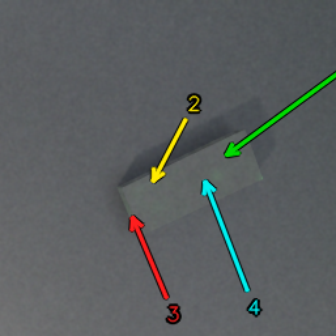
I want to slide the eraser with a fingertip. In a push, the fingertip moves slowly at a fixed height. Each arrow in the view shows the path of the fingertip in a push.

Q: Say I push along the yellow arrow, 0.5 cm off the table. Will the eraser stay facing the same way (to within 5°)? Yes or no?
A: No
